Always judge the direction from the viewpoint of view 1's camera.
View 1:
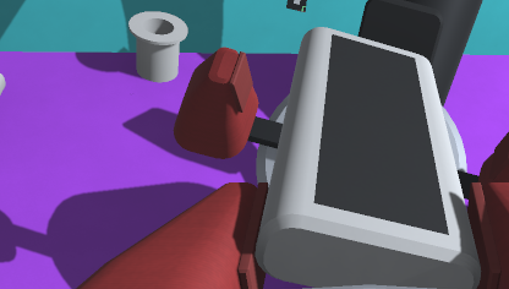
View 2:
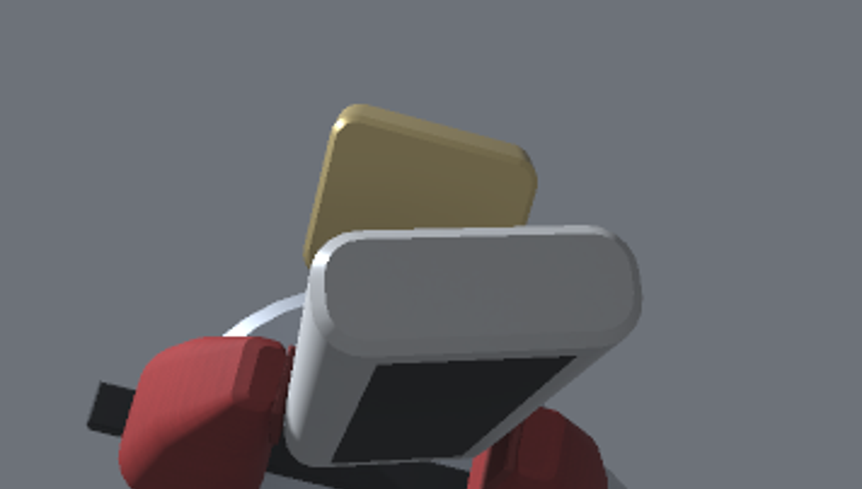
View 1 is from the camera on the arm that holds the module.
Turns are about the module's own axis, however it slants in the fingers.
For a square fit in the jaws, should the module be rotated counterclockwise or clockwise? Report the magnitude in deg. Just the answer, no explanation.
17° counterclockwise
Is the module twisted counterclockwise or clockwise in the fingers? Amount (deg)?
17° clockwise
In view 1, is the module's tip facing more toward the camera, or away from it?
away
